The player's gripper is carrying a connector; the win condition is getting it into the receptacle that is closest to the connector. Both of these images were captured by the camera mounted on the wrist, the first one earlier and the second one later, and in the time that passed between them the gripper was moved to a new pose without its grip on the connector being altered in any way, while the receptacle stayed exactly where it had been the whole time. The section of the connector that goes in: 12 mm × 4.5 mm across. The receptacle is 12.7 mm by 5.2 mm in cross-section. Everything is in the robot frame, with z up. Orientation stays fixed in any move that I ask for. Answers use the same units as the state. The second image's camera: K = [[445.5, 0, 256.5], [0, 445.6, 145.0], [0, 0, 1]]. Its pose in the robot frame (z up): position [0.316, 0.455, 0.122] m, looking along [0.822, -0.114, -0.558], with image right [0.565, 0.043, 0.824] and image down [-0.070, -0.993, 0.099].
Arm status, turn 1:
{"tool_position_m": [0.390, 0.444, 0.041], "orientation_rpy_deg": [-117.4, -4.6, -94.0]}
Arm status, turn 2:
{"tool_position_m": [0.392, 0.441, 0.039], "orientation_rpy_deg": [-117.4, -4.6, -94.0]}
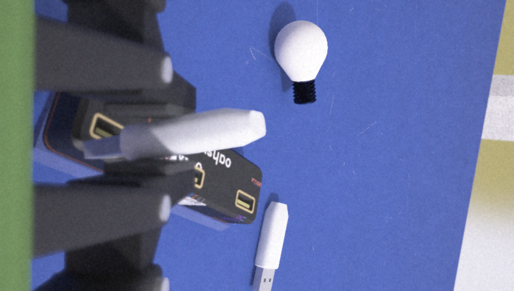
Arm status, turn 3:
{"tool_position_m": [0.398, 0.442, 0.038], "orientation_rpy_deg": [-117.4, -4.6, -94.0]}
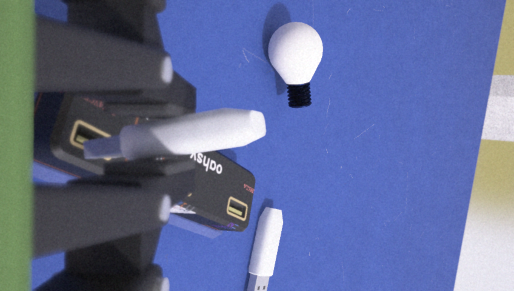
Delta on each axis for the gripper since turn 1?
[0.008, -0.002, -0.003]

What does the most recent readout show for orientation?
[-117.4, -4.6, -94.0]

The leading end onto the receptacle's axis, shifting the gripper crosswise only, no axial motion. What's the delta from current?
[0.002, 0.002, 0.000]
